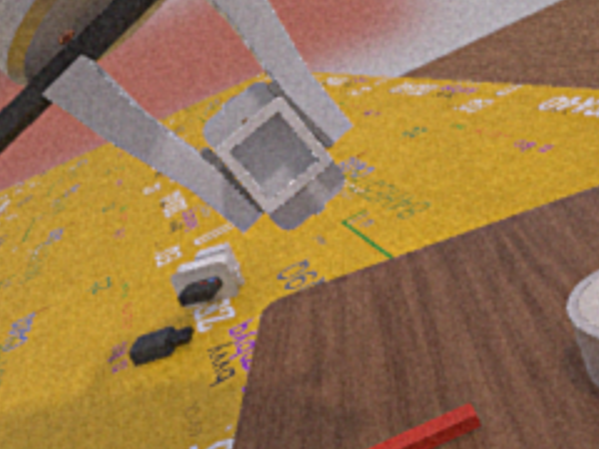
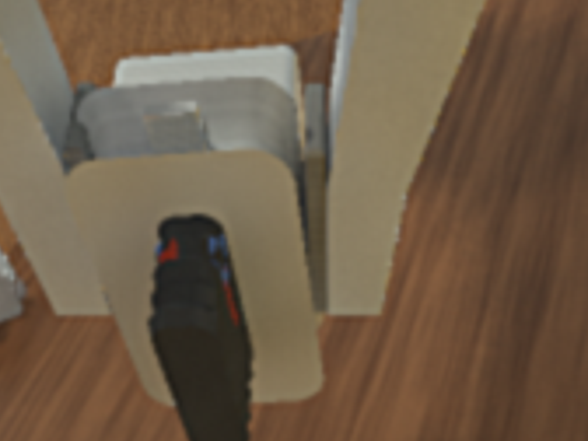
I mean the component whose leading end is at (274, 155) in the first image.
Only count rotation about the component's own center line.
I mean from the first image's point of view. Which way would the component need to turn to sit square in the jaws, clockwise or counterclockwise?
counterclockwise
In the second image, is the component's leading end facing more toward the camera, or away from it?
away
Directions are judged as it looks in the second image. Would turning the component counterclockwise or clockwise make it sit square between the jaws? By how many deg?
clockwise, 5.0 deg
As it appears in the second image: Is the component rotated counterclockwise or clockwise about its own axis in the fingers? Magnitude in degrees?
counterclockwise, 5.0 deg
